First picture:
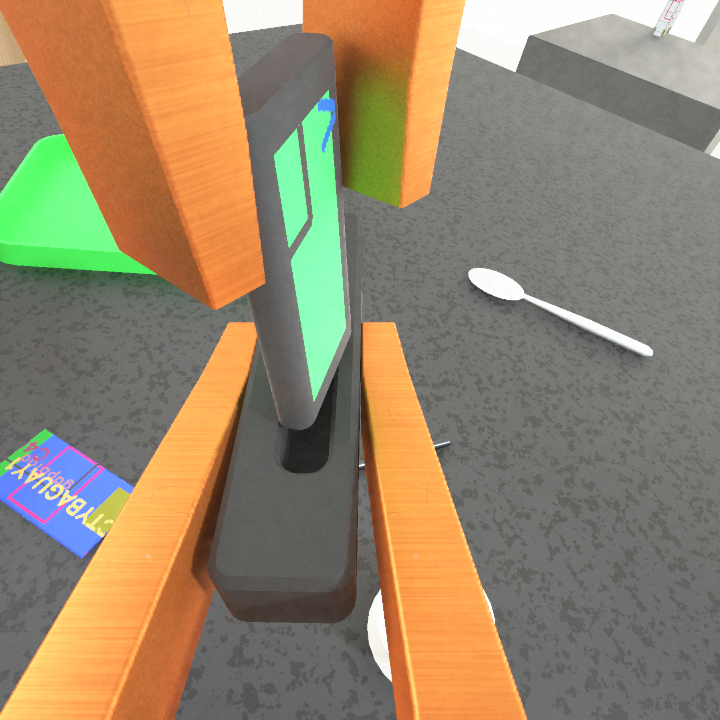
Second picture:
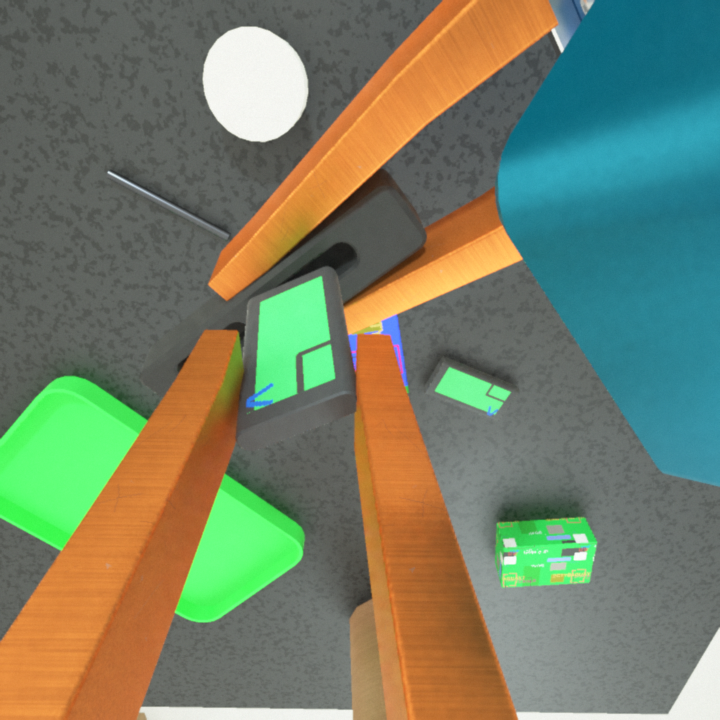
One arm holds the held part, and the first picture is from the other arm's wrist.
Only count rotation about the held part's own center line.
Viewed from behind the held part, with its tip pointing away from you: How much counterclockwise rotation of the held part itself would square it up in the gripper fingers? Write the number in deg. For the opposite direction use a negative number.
-24

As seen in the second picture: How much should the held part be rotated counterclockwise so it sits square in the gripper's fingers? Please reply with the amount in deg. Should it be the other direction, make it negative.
-24

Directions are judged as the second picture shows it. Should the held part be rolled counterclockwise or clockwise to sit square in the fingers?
clockwise

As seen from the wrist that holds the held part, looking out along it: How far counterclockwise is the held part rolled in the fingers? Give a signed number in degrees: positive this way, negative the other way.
+24
